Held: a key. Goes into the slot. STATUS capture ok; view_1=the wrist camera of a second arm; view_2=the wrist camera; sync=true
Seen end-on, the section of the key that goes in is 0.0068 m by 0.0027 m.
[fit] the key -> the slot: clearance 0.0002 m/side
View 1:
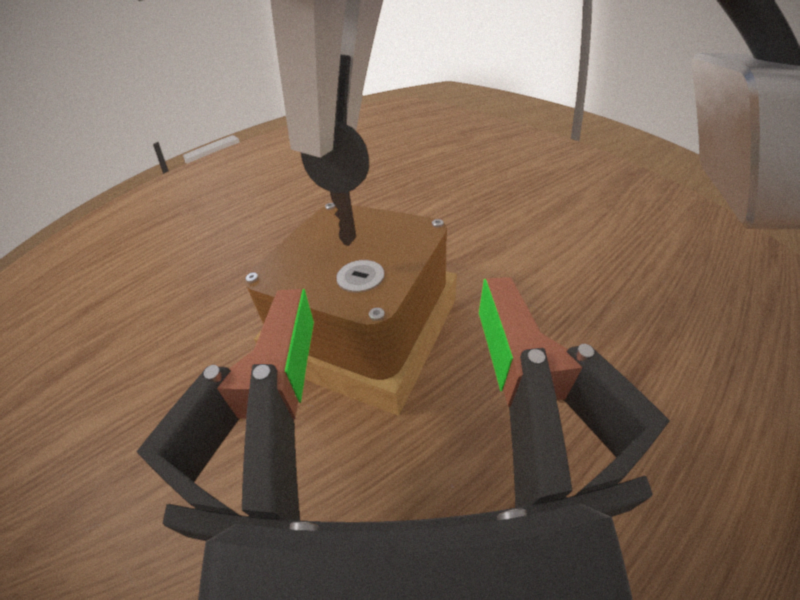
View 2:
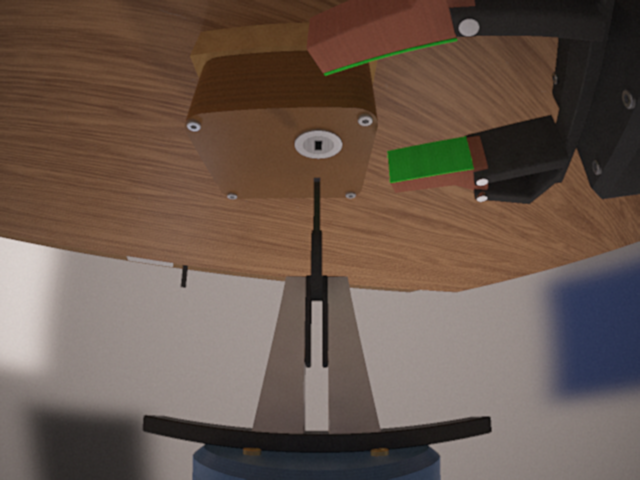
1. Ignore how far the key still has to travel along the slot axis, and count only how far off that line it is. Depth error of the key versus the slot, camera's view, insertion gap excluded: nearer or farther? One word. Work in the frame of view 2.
farther

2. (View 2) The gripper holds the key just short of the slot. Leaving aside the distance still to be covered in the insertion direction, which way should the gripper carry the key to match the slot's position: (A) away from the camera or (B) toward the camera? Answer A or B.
B
